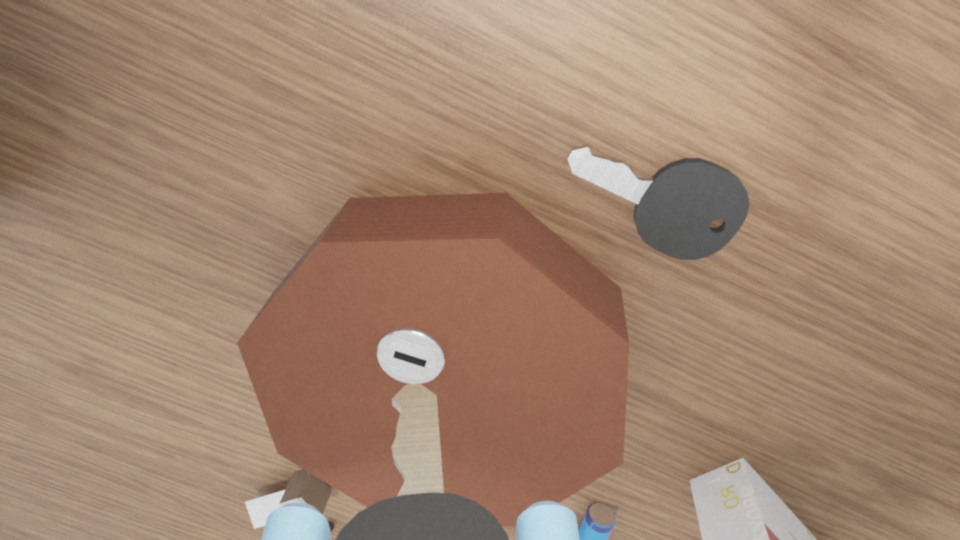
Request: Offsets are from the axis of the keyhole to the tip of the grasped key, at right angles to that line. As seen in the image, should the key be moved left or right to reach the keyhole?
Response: Left

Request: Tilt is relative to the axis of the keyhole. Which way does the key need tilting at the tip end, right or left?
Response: Right

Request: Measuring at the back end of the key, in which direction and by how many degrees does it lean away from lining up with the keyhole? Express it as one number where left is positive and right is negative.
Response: -15°

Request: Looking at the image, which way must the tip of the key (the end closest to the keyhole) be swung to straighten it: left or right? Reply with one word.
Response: right

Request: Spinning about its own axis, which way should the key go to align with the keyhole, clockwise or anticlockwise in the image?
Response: It should go clockwise.

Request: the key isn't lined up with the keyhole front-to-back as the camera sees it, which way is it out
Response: forward, toward the camera

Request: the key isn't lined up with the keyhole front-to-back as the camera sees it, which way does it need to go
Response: back, away from the camera

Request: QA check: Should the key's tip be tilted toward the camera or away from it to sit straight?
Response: The tip should be tilted 5° away from the camera.

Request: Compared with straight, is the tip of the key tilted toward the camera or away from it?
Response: The tip is tilted 5° toward the camera.

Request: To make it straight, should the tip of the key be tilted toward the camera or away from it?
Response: The tip should be tilted 5° away from the camera.
